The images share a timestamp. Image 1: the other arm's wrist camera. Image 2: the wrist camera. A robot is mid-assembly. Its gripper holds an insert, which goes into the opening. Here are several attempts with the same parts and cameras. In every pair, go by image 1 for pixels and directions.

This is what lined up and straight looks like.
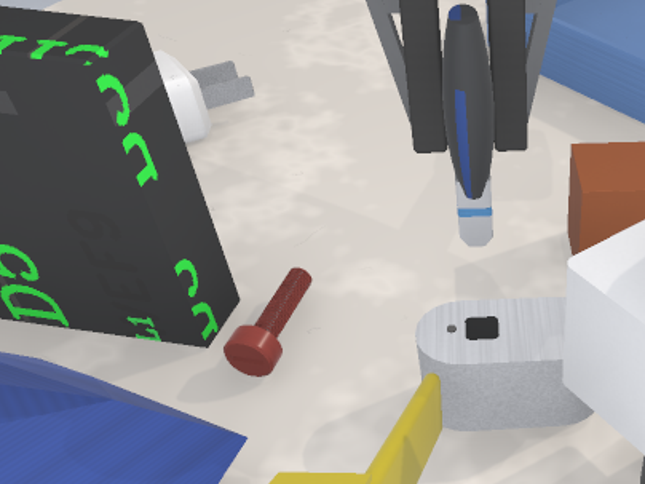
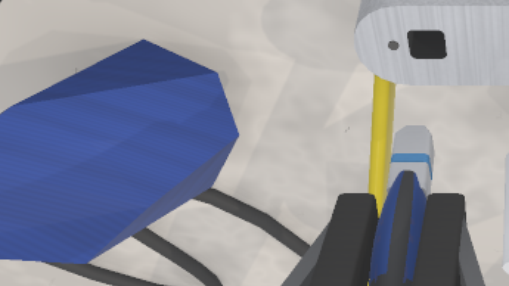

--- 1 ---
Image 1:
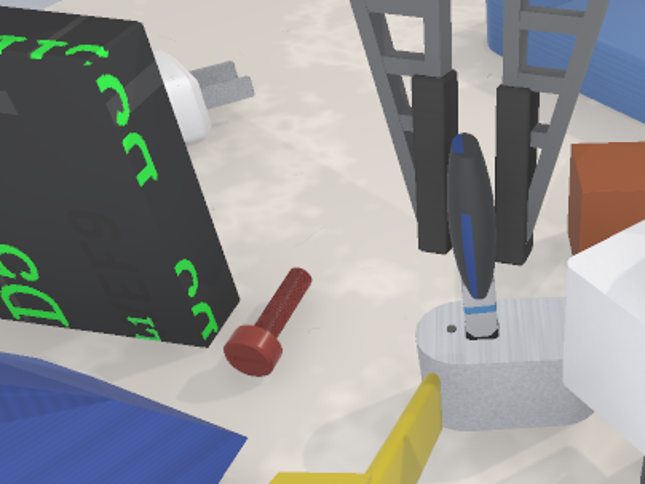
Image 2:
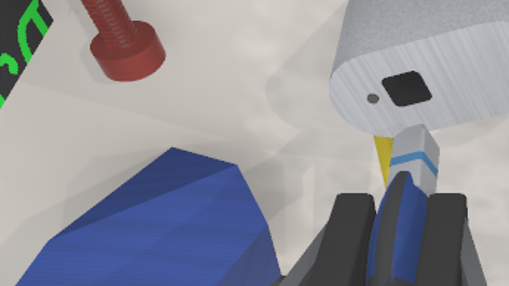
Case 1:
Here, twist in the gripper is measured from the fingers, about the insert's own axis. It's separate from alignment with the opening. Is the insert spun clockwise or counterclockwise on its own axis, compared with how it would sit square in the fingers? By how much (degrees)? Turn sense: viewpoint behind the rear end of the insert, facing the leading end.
counterclockwise, 21°

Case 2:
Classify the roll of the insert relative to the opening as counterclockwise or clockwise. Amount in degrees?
counterclockwise, 3°

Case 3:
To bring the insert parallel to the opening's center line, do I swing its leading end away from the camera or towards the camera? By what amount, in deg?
towards, 2°

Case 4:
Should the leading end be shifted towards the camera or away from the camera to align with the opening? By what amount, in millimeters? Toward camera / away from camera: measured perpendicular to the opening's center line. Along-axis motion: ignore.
away, 5.8 mm
